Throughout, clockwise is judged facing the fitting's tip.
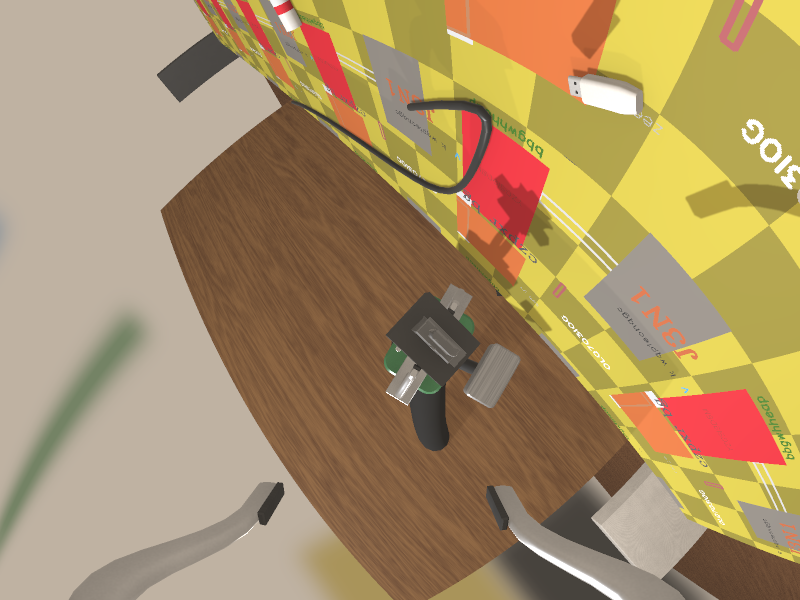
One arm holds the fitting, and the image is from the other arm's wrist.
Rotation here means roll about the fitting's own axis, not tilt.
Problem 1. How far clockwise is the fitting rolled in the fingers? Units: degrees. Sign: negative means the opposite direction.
11.8
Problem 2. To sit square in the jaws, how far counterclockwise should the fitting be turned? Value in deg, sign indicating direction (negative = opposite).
11.8
